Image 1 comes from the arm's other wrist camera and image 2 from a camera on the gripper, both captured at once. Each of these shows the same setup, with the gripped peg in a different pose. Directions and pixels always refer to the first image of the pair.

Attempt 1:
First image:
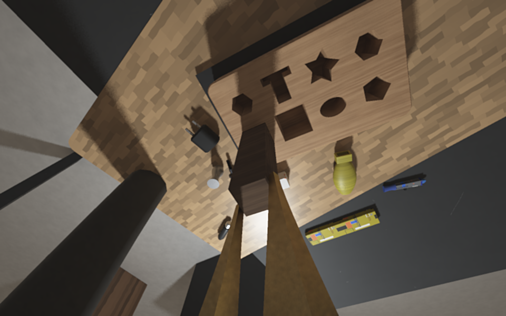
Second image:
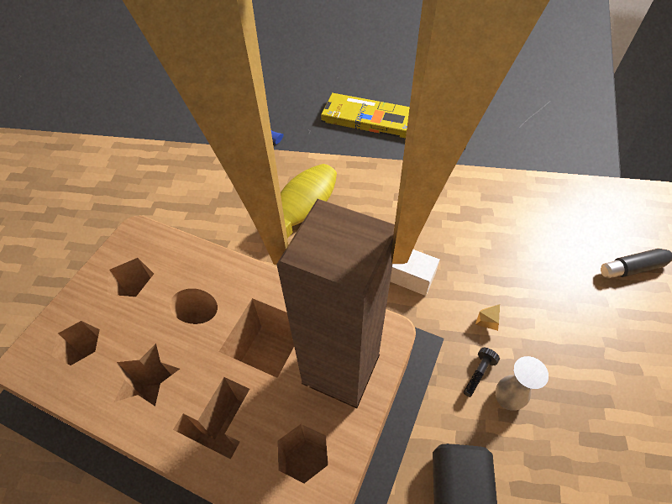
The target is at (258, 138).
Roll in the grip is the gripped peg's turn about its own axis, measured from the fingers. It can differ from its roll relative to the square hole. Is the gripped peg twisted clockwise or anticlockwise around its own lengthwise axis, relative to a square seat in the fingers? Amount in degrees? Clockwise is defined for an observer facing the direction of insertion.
24.6° clockwise

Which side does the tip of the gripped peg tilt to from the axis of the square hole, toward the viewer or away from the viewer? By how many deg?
0.0°

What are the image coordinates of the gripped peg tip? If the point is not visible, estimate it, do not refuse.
(258, 138)

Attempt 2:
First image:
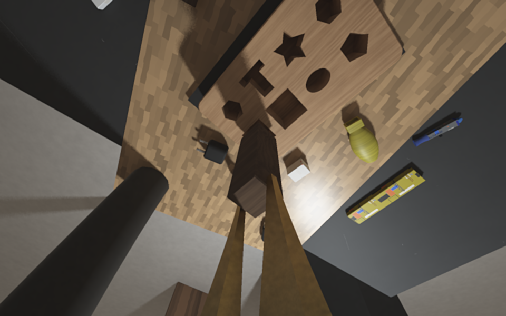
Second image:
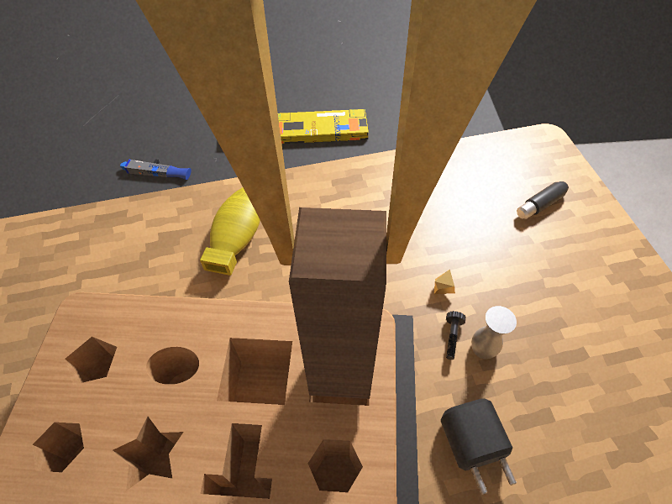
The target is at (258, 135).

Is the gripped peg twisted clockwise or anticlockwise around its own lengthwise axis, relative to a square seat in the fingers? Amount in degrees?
3.9° clockwise

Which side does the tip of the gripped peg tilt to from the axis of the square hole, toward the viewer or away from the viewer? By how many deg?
0.0°

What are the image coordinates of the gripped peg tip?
(258, 138)

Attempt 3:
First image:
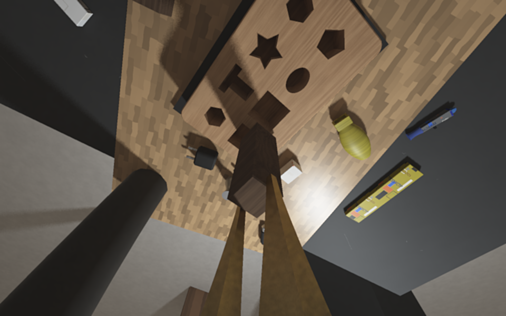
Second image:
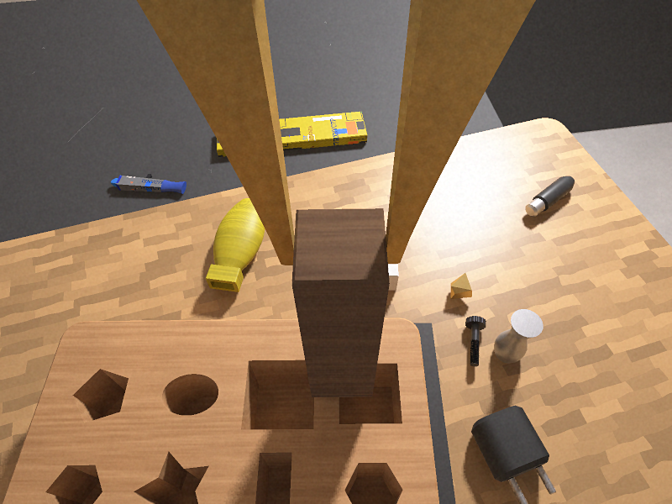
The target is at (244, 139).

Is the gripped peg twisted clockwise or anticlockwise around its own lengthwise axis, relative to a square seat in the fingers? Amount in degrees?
0.0°

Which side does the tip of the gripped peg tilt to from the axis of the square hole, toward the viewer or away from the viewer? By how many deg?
0.0°

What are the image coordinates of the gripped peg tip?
(258, 138)
